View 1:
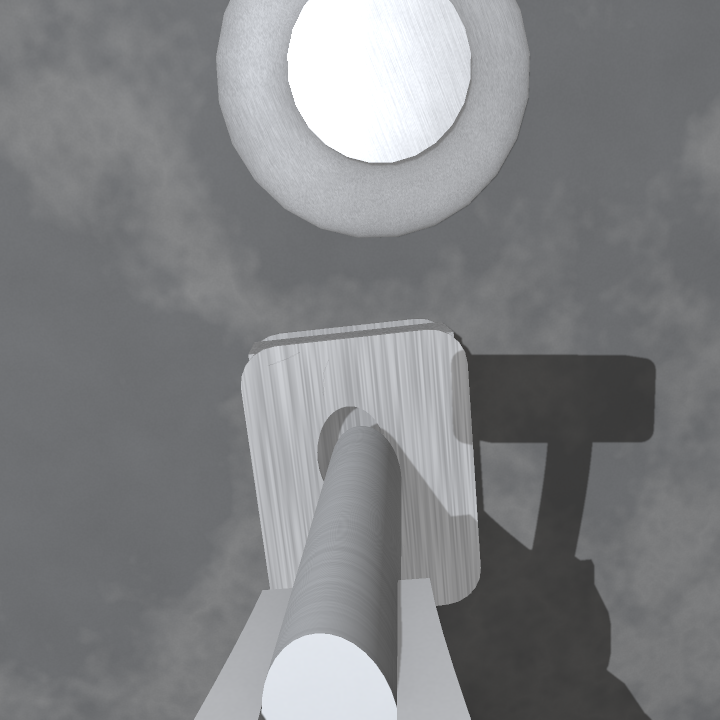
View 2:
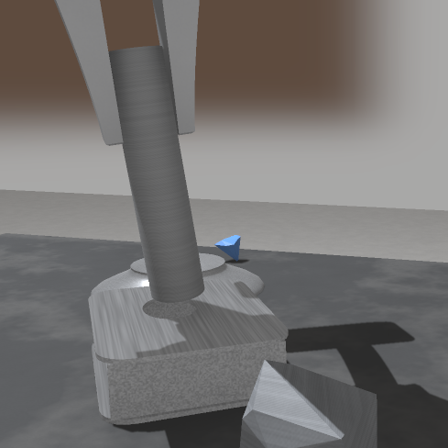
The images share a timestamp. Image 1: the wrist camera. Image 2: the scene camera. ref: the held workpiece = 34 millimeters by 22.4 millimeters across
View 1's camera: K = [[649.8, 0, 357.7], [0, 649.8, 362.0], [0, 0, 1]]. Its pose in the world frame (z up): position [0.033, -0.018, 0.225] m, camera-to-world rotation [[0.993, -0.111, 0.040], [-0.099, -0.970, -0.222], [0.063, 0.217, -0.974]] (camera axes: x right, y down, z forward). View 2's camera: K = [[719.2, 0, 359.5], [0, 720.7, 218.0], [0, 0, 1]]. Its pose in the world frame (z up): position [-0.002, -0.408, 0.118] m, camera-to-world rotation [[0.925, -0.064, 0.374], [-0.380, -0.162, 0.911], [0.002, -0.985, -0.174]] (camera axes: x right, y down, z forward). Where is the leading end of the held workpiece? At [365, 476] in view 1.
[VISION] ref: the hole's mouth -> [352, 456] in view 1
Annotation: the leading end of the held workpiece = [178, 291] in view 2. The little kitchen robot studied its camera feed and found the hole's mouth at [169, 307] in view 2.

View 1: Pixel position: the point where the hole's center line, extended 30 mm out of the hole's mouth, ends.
[358, 494]
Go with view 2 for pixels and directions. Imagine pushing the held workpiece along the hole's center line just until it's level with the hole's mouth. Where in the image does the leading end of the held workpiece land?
[178, 308]
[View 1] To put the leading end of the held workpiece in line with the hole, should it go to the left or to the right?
Left
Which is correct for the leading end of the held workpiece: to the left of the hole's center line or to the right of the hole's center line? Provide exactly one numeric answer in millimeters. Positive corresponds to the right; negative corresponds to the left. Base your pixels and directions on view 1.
3
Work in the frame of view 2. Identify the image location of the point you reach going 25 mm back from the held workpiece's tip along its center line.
[167, 235]
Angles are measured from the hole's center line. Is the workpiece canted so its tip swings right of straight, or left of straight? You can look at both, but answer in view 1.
Right
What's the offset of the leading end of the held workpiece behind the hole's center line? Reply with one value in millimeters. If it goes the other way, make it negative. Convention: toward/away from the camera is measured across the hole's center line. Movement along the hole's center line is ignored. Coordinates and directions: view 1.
4
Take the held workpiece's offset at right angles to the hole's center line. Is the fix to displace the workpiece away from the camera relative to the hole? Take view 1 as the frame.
No
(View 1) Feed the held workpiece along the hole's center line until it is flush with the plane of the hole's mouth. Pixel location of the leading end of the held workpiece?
[363, 467]
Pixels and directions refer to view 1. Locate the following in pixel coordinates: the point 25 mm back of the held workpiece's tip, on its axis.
[360, 512]
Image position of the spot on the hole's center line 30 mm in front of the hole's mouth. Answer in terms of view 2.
[166, 240]
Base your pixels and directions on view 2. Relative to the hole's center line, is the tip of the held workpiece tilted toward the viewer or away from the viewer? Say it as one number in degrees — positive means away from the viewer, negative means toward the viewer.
1
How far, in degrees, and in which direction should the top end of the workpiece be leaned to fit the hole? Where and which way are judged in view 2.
7° to the right
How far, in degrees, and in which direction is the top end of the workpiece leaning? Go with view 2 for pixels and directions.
7° to the left
